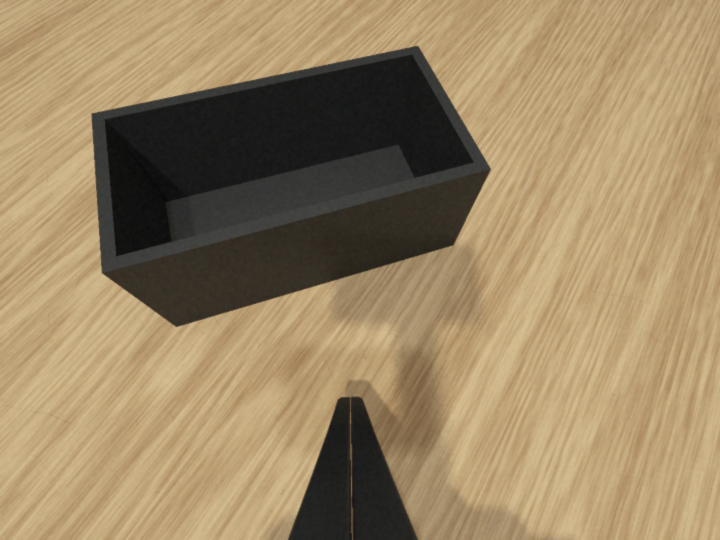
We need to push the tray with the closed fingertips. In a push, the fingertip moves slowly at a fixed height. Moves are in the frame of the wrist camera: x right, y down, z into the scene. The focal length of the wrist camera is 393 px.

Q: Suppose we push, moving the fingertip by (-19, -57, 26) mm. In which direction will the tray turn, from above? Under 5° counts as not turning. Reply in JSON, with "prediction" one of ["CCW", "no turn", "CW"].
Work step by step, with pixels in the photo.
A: The push goes from (350, 401) to (302, 227).
In the photo, it goes mostly up.
The center of mass is at (297, 195).
The push's line passes through the center of mass.
Pushing up, through the center of mass, slides it with almost no turn.
Answer: {"prediction": "no turn"}

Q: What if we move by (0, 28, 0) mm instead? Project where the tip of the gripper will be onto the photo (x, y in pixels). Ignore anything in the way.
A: (350, 492)

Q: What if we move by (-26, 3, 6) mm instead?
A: (270, 403)
